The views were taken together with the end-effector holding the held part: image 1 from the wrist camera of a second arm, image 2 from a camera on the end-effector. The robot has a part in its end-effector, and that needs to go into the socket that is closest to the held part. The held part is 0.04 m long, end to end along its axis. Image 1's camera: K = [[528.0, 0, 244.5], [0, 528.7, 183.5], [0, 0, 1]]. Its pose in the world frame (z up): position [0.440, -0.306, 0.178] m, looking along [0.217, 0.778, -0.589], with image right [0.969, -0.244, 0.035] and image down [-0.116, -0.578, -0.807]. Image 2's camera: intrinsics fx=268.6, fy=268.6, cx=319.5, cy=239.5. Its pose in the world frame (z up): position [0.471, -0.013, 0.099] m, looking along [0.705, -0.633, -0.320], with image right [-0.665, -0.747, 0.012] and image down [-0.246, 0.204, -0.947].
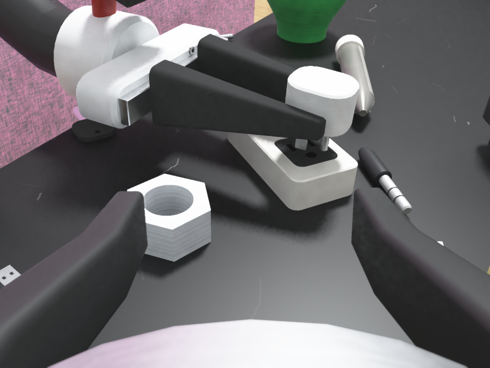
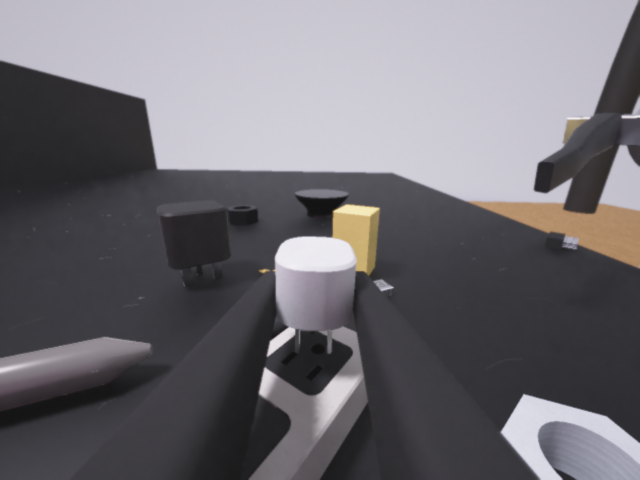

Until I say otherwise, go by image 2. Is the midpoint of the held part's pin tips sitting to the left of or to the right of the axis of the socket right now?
right
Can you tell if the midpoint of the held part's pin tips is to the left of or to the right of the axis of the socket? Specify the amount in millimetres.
1.6 mm right
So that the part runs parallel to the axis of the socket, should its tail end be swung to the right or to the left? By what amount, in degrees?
1° left
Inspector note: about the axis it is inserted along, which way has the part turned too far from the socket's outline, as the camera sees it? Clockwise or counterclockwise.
counterclockwise
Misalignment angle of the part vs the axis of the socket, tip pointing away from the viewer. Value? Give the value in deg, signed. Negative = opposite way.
-2
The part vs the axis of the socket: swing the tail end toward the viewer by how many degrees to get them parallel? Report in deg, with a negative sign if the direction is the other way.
+2
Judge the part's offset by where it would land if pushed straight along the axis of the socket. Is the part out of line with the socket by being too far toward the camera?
No
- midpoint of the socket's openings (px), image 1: (305, 149)
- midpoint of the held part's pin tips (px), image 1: (313, 146)
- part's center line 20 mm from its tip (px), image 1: (318, 114)
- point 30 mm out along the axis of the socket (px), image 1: (311, 101)
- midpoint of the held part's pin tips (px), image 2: (313, 340)
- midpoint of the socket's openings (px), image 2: (309, 356)
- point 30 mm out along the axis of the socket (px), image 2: (309, 291)
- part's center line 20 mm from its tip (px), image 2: (314, 297)
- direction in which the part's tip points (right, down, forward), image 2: [-0.03, 0.96, 0.29]
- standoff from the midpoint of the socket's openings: 4.4 mm
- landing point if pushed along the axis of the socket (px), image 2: (313, 348)
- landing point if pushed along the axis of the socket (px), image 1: (312, 152)
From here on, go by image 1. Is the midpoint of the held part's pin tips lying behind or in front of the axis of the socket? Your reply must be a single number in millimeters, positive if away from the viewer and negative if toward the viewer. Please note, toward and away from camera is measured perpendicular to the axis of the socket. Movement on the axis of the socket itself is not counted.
-2.9
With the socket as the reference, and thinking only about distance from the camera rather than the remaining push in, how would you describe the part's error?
Closer to the camera than the target
